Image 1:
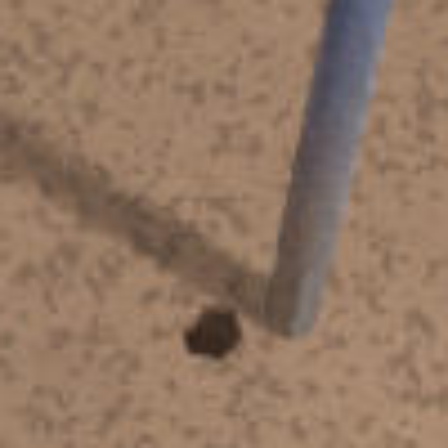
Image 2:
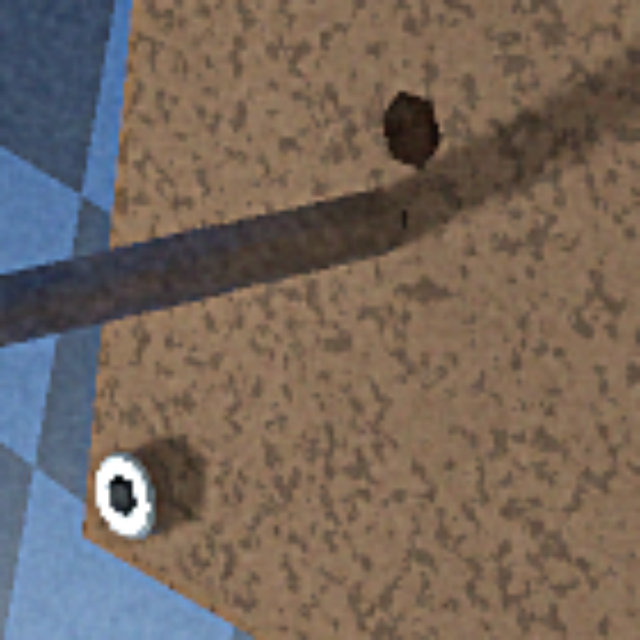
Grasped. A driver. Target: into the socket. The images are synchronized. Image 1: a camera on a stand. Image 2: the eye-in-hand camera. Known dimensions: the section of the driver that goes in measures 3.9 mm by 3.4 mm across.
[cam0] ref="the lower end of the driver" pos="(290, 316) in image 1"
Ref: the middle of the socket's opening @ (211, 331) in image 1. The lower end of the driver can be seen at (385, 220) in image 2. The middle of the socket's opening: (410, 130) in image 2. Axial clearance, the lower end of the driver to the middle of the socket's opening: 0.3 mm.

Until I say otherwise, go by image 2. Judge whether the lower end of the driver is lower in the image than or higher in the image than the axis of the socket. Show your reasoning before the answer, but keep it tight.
Tip at (385, 220), socket at (410, 130)
Gap along the axis ≈ 0.3 mm
Pushed straight in, it lands at (390, 219)
Its miss has a component of 84.4 px toward the bottom of the picture
Scale that way ≈ 18.07 px/mm
Offset = 84.4 / 18.07 = 4.7 mm
Answer: Lower
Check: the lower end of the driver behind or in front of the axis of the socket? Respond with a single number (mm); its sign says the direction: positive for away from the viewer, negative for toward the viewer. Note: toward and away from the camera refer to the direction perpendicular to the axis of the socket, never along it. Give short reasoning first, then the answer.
Image 2: tip at (385, 220), socket at (410, 130)
Image 1: tip at (290, 316), socket at (211, 331)
Let g be the gap along the axis, d the offset away from image 2's camera, and s the offset downward in image 2
s ≈ 4.7 mm
In image 2 it looks 1.9 mm out along the axis: 0.77 g + 0.64 d - 0.01 s = 1.9
In image 1 it looks 1.0 mm out along the axis: 0.49 g - 0.66 d + 0.57 s = 1.0
Solving: g = 0.3 mm, d = 2.7 mm
Answer: +2.7
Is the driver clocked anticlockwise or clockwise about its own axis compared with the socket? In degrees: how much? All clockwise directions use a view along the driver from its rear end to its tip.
Clockwise, 21°
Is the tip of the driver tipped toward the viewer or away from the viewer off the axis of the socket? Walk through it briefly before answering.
If it were straight, the driver would be seen about 51° from end-on
It's seen about 55° from end-on
Its rear end leans 55 - 51 = 4° away from the viewer, so its tip points toward the viewer
Answer: Toward
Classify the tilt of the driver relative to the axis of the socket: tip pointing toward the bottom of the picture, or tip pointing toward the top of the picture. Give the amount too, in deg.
Up, 3°
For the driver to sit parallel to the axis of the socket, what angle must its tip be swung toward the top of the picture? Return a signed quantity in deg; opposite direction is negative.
-3
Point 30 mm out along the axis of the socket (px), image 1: (212, 95)
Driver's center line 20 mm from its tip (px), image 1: (322, 171)
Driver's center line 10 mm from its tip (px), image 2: (219, 259)
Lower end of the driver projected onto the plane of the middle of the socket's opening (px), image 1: (290, 319)
